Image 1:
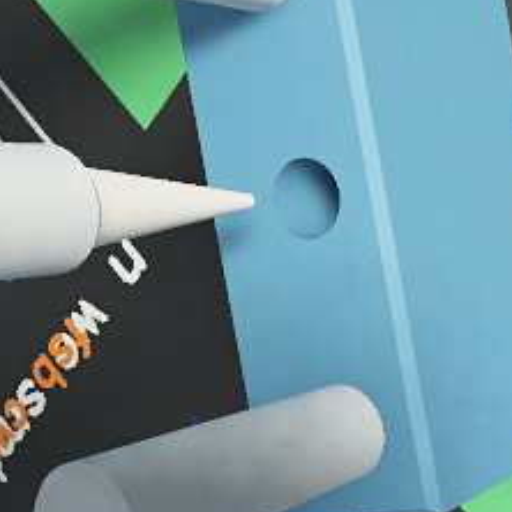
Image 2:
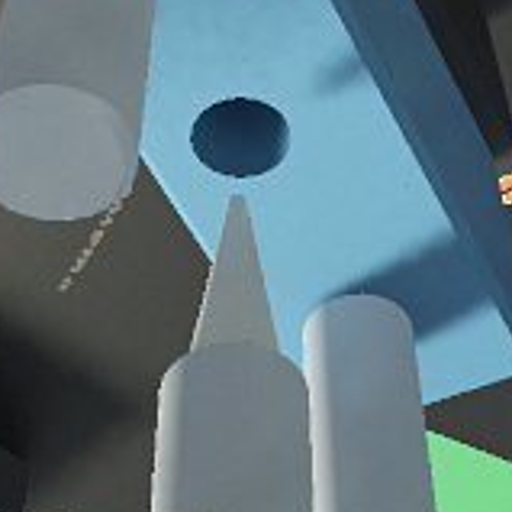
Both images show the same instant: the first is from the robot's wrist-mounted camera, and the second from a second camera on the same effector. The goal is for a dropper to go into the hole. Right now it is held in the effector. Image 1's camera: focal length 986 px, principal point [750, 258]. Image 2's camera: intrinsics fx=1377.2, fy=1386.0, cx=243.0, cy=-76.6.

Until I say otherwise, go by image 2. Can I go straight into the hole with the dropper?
Yes. It's lined up and straight, so slide it straight in.
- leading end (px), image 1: [248, 201]
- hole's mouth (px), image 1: [306, 198]
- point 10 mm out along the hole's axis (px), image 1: [250, 201]
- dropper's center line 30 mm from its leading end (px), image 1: [16, 210]
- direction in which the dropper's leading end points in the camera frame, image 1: [0.31, -0.09, 0.95]
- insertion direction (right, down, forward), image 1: [0.31, -0.09, 0.95]
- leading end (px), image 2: [237, 201]
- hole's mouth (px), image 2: [240, 138]
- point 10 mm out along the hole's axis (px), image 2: [240, 196]
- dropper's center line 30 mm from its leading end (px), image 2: [234, 426]
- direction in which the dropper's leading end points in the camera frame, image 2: [0.01, -0.50, 0.87]
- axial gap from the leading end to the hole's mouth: 11 mm
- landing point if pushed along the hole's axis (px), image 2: [238, 139]
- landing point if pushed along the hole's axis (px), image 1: [307, 198]
